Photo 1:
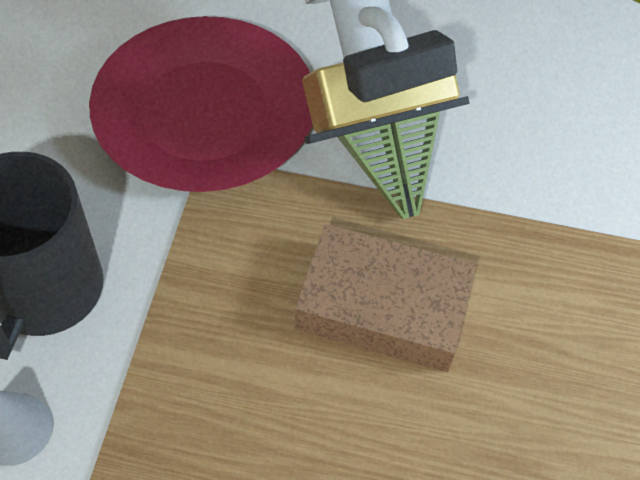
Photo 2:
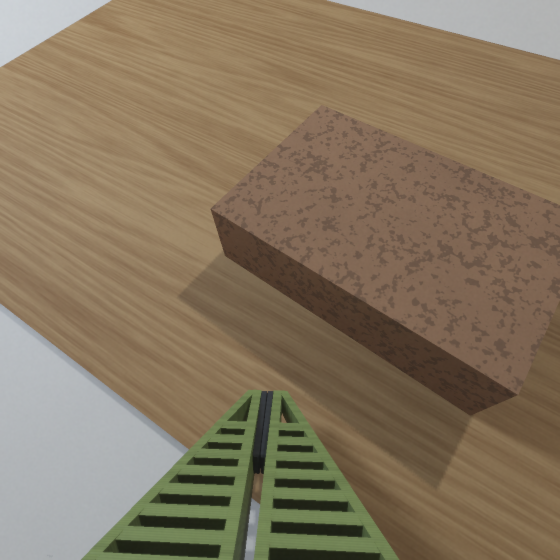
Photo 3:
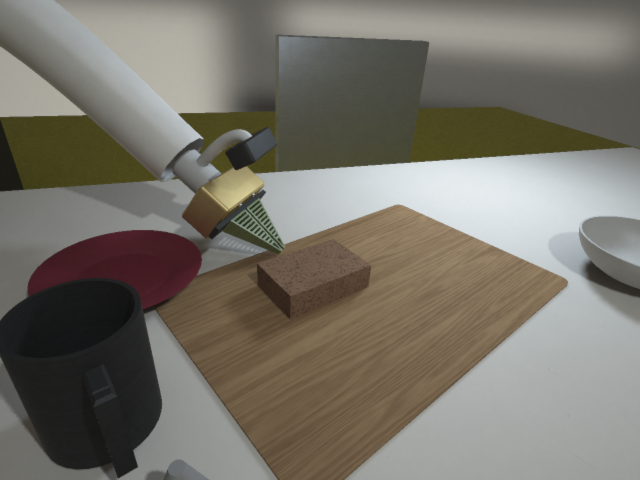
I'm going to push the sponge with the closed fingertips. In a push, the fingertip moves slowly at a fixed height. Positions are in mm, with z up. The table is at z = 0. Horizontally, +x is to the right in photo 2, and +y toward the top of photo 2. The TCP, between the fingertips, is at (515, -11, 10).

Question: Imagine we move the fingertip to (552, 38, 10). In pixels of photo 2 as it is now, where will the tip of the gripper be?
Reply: (367, 264)

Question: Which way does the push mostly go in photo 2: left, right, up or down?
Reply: up

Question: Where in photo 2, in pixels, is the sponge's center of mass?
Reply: (386, 240)

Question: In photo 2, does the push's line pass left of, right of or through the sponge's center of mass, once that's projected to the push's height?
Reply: Through it

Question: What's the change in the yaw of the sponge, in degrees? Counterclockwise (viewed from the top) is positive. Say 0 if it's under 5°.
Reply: 0

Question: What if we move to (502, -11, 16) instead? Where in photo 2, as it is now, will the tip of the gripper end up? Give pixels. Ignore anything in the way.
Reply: (224, 394)

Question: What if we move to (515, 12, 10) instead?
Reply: (269, 328)

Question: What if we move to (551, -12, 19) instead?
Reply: (386, 394)
